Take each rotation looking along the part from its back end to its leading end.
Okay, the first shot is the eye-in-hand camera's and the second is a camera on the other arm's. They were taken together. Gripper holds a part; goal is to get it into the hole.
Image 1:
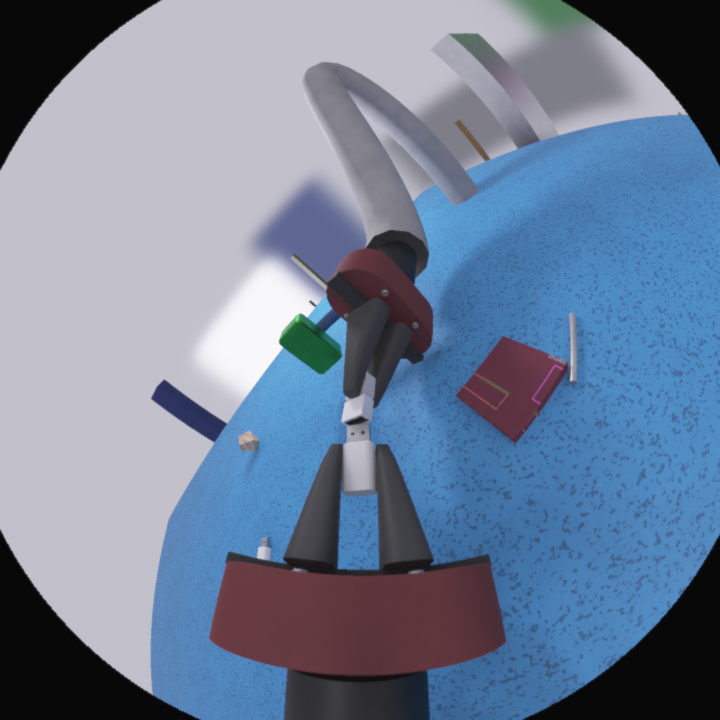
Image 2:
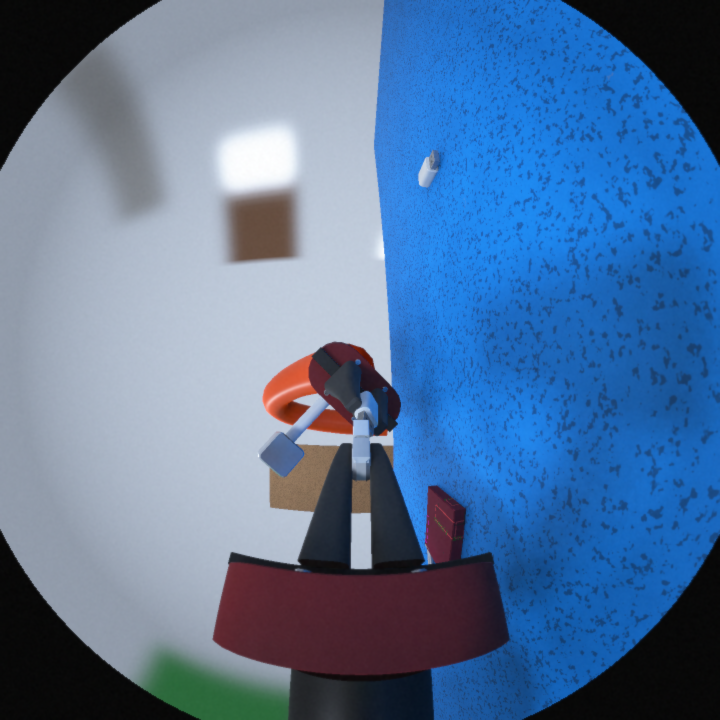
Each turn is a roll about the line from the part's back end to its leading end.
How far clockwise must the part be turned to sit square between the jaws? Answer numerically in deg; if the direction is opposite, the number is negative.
+14.4

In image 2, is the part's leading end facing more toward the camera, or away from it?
toward

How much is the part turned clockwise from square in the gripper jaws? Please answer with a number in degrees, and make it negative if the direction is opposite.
-14.4

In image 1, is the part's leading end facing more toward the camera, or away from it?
away
